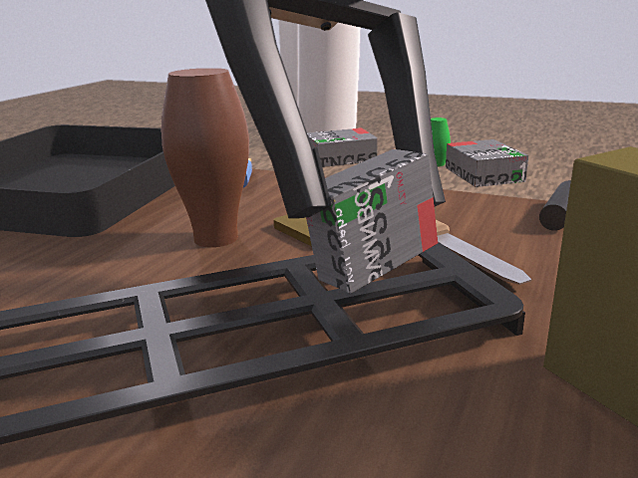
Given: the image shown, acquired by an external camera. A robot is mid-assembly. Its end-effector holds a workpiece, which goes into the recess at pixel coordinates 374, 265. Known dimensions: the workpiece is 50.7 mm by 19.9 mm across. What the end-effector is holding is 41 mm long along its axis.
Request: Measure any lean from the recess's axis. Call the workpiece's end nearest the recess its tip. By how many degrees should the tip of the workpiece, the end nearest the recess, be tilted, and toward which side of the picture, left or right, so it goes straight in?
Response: 9° to the left
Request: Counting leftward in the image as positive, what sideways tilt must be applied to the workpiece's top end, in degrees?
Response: -9°
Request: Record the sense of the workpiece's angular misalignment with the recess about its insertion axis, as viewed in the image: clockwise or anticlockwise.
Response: anticlockwise
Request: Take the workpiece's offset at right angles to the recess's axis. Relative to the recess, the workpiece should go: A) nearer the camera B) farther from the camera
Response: B
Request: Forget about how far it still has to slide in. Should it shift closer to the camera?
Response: No
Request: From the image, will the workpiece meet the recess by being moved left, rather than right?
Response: Yes
